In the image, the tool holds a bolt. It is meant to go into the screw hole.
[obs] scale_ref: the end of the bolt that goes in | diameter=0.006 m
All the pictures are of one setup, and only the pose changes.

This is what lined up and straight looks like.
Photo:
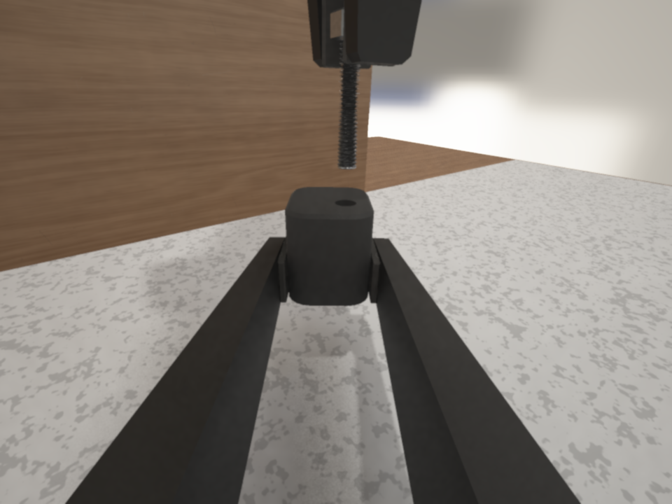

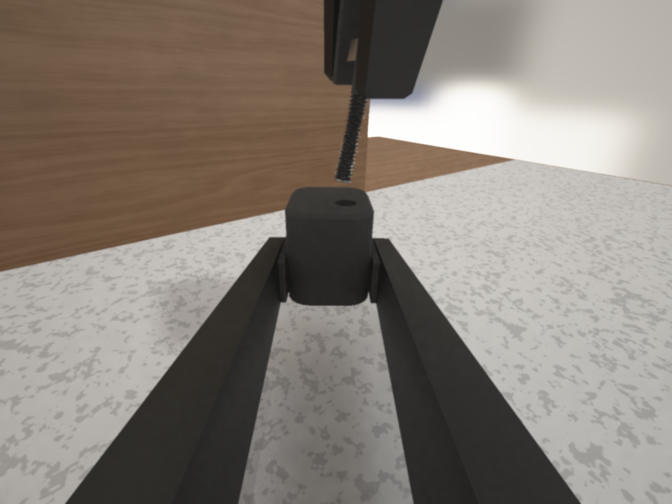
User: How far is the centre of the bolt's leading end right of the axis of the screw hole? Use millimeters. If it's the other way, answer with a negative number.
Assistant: -1.2
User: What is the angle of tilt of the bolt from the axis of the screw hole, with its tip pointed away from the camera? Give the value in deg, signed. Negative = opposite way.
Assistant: -5.8
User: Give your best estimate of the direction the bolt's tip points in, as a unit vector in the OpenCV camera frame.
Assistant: [-0.19, 0.92, 0.33]
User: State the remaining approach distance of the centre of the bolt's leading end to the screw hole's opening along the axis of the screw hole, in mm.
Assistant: 6.3 mm

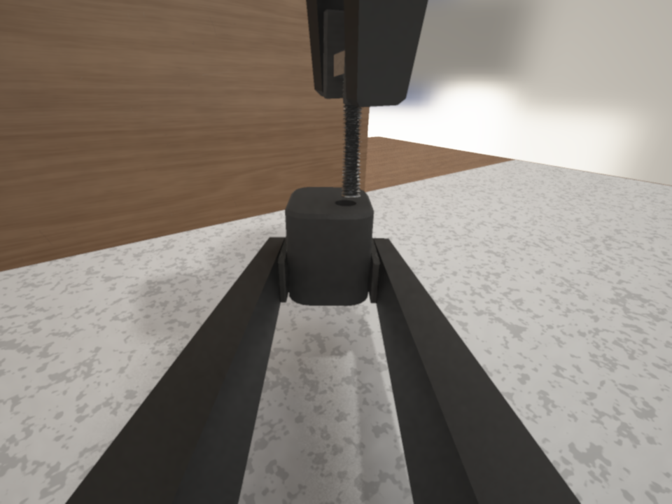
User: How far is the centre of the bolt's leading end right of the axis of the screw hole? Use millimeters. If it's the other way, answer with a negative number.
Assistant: 1.6
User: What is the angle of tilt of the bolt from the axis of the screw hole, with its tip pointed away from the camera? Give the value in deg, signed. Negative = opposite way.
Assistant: -7.2
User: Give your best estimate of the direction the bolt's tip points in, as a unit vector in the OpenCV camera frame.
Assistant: [-0.01, 0.95, 0.31]
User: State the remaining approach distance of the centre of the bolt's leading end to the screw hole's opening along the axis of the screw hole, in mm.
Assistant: 2.8 mm

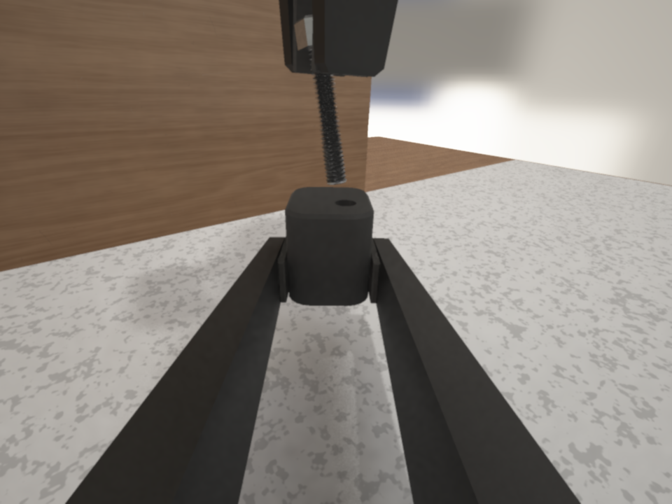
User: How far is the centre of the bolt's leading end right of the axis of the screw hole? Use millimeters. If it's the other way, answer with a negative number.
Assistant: -2.9
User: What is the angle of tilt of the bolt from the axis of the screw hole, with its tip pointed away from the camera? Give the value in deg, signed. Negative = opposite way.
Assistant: -1.3
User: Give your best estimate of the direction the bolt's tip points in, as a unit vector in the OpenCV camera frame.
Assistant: [0.12, 0.91, 0.40]
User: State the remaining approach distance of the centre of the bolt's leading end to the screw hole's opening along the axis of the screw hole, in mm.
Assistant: 8.6 mm

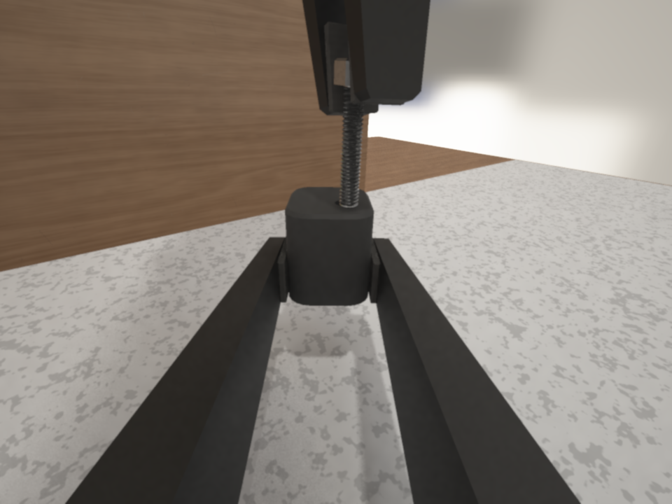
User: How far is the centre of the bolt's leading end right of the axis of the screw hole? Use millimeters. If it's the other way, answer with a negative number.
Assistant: 1.0
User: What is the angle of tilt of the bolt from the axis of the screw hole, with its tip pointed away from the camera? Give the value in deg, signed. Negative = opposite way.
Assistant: 4.8
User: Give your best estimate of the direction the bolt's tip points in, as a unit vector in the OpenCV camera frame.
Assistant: [-0.03, 0.87, 0.50]
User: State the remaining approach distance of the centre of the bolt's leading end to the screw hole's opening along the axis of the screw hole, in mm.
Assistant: 0.4 mm

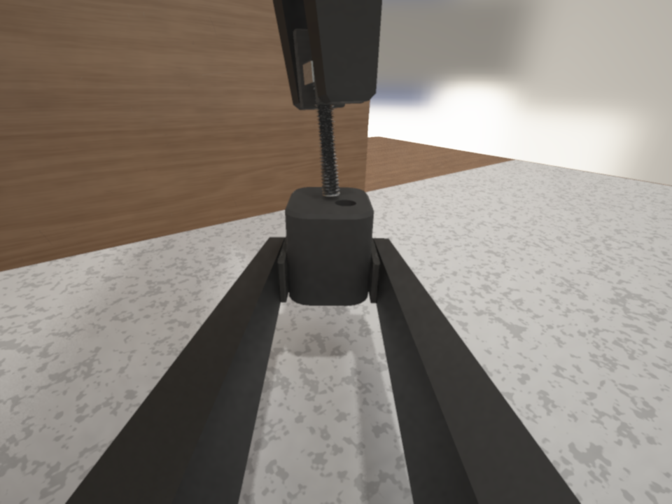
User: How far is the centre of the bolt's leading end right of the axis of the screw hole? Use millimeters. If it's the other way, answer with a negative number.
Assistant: -4.7
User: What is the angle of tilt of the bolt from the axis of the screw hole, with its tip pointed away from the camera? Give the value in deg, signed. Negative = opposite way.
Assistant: -5.7
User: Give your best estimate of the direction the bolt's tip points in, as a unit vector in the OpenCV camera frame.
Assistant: [0.07, 0.94, 0.33]
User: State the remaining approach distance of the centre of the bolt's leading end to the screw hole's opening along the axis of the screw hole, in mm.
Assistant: 1.1 mm
